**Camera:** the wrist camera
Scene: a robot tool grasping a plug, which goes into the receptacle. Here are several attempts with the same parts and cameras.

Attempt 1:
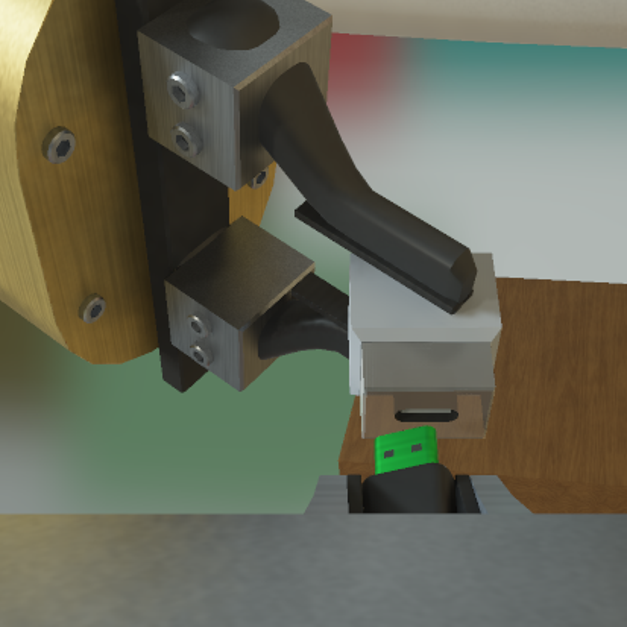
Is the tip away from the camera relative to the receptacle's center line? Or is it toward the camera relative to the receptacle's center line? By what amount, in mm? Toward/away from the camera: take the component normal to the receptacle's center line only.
Toward, 3 mm
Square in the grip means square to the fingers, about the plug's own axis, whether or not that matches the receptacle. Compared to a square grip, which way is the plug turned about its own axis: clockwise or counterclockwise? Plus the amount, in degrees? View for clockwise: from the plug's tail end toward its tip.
Counterclockwise, 22 deg
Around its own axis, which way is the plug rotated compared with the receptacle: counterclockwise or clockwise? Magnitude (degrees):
Counterclockwise, 22 deg
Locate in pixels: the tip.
(404, 434)
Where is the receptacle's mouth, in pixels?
(426, 415)
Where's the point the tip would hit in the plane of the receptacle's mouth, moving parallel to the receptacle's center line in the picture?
(403, 403)

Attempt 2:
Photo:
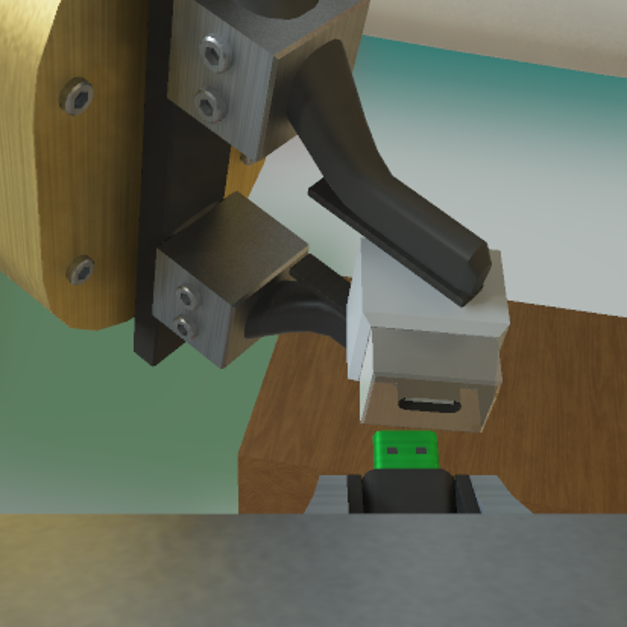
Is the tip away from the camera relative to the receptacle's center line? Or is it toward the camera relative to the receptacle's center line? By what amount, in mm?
Toward, 2 mm
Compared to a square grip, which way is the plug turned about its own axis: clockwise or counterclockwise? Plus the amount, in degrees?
0 deg
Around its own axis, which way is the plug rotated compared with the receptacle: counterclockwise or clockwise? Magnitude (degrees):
Counterclockwise, 7 deg
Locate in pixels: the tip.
(404, 434)
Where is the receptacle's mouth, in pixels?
(429, 405)
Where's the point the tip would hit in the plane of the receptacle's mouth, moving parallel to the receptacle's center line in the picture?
(403, 396)

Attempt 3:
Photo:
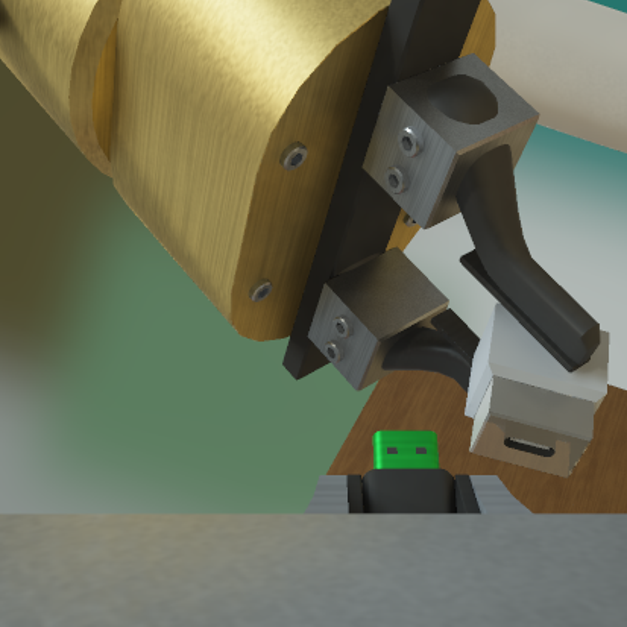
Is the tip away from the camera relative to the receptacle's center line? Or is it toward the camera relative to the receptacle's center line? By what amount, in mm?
Toward, 29 mm
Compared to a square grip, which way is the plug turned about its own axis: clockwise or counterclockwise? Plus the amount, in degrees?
0 deg
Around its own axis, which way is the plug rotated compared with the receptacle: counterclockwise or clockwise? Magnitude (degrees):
Counterclockwise, 9 deg
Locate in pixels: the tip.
(404, 434)
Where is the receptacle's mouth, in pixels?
(529, 447)
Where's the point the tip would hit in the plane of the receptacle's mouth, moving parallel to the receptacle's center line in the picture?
(430, 303)

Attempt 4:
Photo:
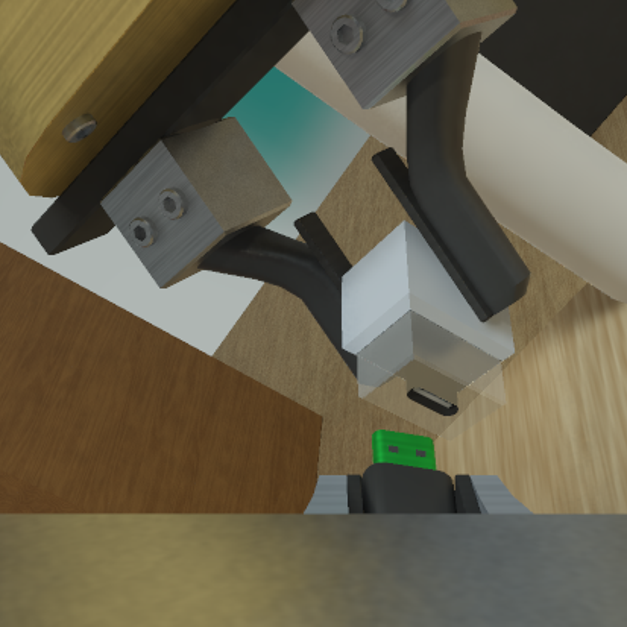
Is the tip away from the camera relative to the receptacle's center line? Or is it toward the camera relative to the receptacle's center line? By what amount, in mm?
Toward, 4 mm
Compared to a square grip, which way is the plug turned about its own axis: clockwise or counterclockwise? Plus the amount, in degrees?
Clockwise, 14 deg
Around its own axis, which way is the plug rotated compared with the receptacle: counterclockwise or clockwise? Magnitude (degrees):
Counterclockwise, 23 deg
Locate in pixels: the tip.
(402, 438)
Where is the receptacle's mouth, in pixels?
(432, 402)
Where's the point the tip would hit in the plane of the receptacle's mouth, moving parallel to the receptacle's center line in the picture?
(399, 387)

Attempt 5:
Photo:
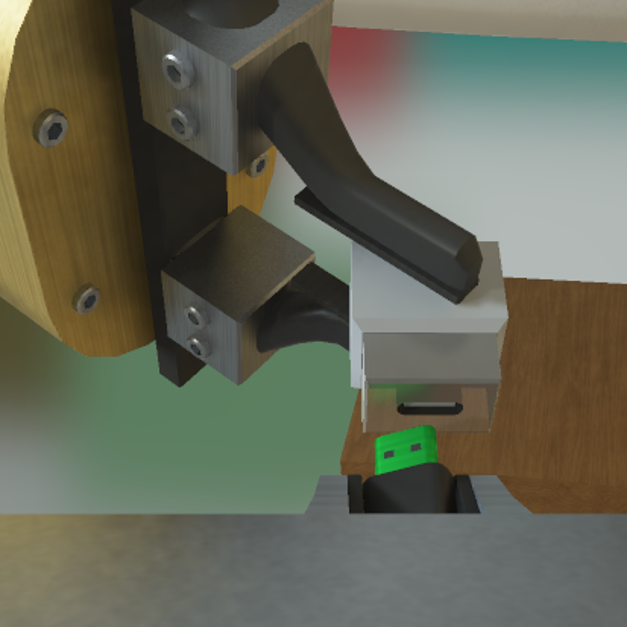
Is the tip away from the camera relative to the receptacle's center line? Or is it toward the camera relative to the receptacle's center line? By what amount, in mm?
Away, 1 mm
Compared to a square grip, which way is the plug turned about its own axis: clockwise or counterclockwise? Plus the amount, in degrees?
Counterclockwise, 25 deg
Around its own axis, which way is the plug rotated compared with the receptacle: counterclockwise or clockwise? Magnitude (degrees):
Counterclockwise, 25 deg
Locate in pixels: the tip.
(404, 434)
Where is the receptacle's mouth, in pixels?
(429, 408)
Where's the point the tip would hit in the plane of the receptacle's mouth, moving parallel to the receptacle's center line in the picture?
(403, 416)

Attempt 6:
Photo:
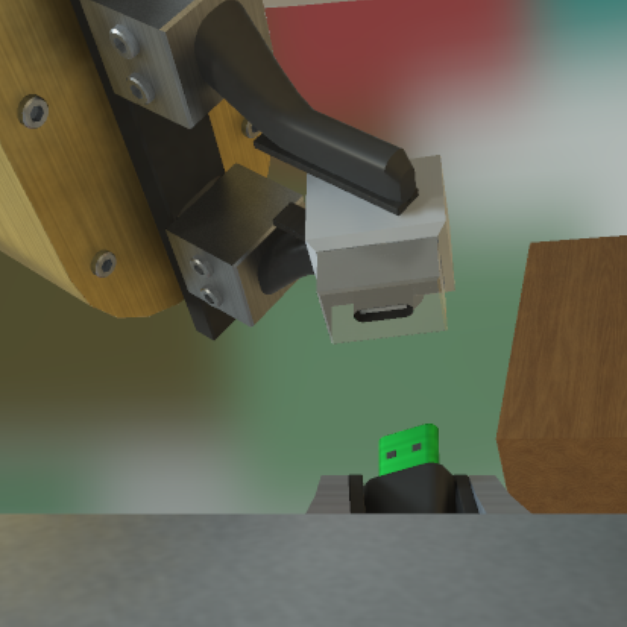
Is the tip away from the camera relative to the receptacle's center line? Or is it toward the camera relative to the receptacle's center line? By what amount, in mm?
Toward, 1 mm
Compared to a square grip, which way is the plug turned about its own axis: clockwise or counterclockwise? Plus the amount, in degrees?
Counterclockwise, 32 deg
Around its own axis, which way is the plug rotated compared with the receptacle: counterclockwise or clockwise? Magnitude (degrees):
Counterclockwise, 21 deg
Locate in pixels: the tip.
(408, 433)
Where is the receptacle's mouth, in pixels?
(383, 313)
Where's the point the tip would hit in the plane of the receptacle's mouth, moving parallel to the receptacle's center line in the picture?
(402, 306)

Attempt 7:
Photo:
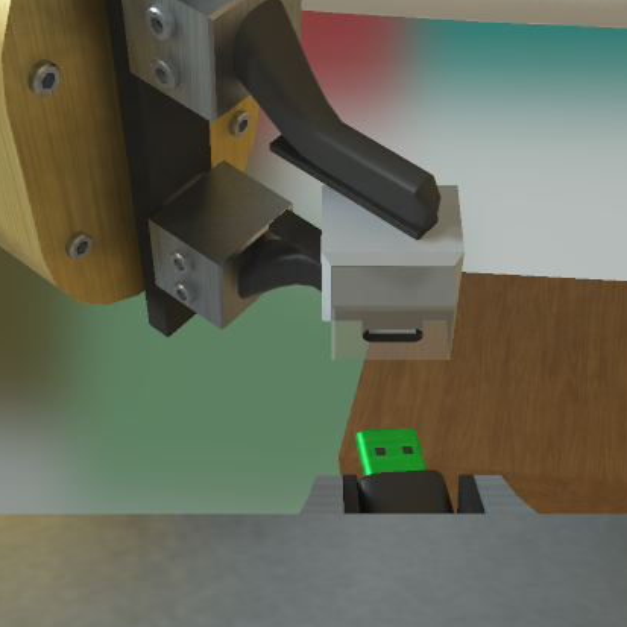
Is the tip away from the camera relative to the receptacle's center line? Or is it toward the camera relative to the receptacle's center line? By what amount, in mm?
Toward, 3 mm
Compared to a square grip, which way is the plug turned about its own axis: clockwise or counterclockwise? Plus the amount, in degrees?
Clockwise, 15 deg
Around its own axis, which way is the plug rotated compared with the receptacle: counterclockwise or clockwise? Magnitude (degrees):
Clockwise, 14 deg
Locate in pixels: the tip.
(385, 432)
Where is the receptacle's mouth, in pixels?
(392, 335)
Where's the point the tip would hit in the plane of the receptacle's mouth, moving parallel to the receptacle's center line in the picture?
(381, 320)

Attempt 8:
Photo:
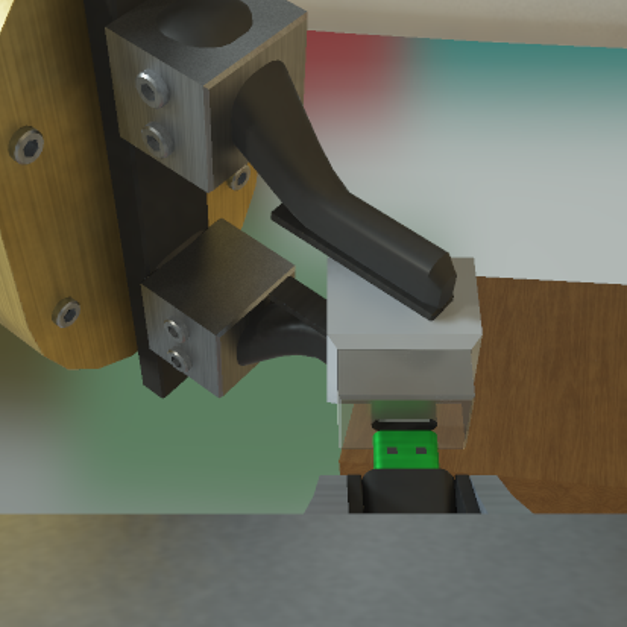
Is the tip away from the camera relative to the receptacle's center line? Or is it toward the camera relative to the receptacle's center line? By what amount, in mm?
0 mm
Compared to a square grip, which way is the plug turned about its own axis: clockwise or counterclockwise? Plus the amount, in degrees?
0 deg
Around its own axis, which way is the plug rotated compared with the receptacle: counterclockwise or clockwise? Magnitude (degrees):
0 deg
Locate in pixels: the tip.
(404, 434)
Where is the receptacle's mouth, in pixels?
(404, 425)
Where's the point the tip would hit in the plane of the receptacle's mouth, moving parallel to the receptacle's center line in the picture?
(404, 425)
